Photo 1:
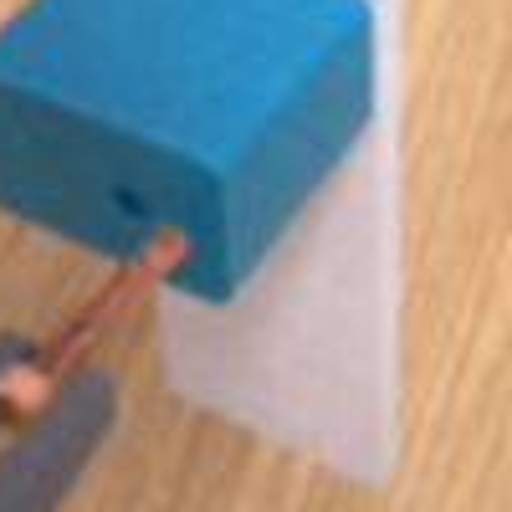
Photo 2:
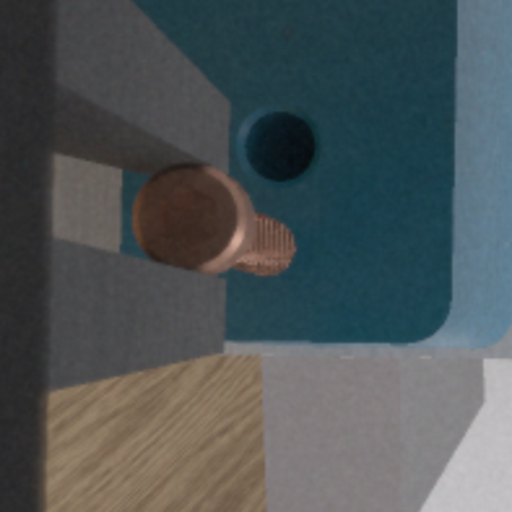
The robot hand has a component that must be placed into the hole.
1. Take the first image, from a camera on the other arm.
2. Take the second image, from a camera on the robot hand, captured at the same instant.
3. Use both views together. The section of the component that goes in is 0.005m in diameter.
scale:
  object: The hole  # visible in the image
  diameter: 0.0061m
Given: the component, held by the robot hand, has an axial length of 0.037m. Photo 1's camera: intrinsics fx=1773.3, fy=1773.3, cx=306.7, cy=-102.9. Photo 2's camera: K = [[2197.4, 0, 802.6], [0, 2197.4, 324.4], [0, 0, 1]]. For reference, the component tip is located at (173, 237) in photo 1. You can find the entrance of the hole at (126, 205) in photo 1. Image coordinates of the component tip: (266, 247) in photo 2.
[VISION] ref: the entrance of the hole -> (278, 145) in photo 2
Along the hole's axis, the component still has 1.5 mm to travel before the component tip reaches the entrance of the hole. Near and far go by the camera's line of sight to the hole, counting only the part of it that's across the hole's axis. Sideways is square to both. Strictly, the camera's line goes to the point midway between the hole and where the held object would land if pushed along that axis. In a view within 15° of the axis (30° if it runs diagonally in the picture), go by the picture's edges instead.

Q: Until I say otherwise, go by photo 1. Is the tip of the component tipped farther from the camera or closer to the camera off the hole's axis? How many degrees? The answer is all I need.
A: Farther, 4.4°

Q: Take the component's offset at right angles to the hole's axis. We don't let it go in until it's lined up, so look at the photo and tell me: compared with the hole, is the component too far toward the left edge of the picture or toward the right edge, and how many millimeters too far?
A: Toward the right edge, 7.8 mm

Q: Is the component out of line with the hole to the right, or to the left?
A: right

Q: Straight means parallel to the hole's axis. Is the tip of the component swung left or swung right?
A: It's swung right.

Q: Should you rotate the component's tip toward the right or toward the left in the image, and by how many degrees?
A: Toward the left, 2.7°
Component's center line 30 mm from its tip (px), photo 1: (39, 377)
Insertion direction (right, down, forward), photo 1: [0.50, -0.52, 0.69]
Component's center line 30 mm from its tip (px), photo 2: (205, 224)
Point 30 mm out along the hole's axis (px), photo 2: (182, 103)
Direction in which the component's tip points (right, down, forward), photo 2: [-0.09, 0.02, 1.00]
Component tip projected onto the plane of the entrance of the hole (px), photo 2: (270, 248)
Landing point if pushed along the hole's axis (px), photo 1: (179, 230)
